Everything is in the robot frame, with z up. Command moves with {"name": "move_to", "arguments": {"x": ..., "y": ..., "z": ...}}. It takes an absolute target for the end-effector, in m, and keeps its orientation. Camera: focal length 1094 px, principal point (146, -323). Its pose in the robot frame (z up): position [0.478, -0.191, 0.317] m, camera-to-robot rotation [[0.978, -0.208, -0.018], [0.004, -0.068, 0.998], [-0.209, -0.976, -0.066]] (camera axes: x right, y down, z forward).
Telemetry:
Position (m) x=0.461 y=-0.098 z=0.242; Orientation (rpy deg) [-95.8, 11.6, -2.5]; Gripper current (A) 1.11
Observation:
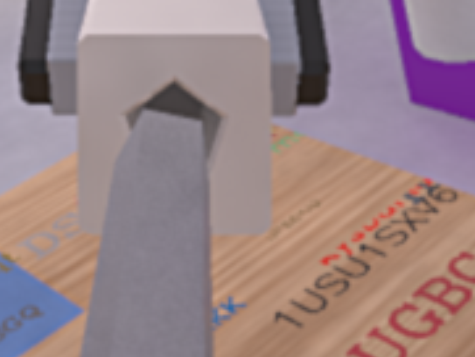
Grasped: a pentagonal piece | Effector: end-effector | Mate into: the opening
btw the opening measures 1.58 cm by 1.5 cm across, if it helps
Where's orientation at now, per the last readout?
[-95.8, 11.6, -2.5]

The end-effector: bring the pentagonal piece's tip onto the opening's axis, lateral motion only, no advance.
{"name": "move_to", "arguments": {"x": 0.462, "y": -0.098, "z": 0.240}}

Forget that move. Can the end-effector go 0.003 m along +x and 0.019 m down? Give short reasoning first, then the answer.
Now at x=0.461 y=-0.098 z=0.242
Move by x=0.003 y=0.000 z=-0.019
x: 0.461 + 0.003 = 0.464
y: -0.098 + 0.000 = -0.098
z: 0.242 - 0.019 = 0.223
So: {"name": "move_to", "arguments": {"x": 0.464, "y": -0.098, "z": 0.223}}
